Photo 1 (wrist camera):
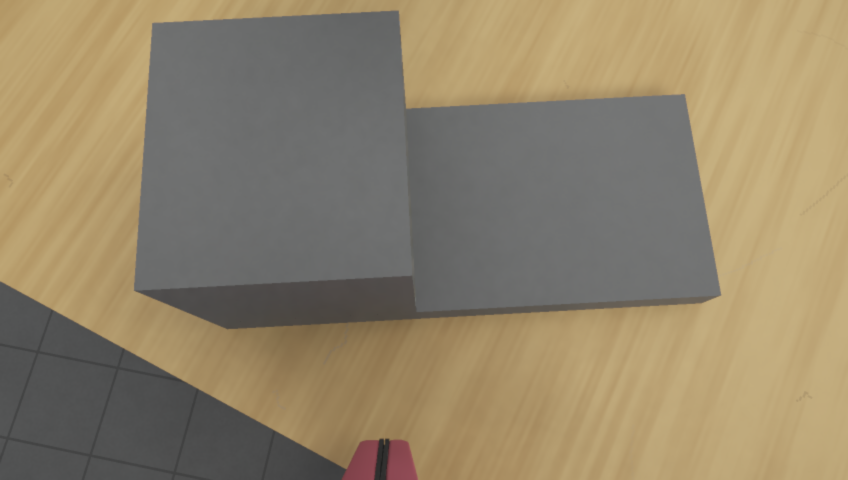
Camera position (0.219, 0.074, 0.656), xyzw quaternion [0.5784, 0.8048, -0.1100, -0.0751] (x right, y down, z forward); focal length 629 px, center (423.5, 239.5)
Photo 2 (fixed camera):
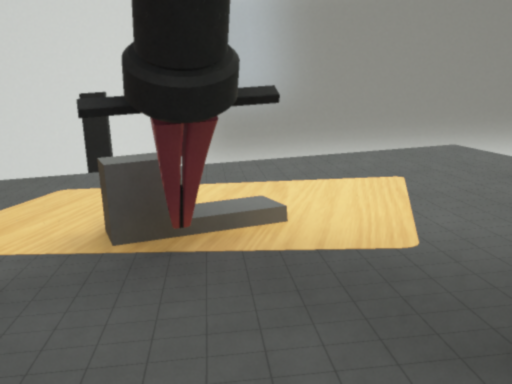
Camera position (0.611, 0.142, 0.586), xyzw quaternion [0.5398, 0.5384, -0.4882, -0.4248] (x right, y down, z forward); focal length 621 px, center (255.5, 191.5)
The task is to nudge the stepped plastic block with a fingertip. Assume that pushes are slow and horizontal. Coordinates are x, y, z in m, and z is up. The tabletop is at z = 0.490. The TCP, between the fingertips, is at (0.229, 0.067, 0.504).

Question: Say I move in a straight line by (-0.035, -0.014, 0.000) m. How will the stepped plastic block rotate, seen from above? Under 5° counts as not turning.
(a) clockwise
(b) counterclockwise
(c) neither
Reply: c

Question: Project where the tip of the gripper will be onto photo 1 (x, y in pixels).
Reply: (376, 285)

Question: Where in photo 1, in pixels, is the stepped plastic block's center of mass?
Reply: (369, 194)

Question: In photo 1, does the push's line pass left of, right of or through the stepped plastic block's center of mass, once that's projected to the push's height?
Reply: Through it
